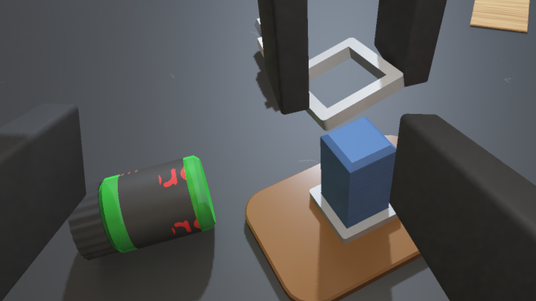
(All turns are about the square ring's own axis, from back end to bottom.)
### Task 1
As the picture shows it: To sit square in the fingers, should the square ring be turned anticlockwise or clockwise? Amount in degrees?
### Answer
clockwise, 13°
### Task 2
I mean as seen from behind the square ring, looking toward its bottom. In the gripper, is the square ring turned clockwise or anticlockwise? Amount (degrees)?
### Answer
anticlockwise, 13°
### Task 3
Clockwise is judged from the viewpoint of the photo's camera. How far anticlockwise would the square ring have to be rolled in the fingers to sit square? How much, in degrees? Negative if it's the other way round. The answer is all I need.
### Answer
-13
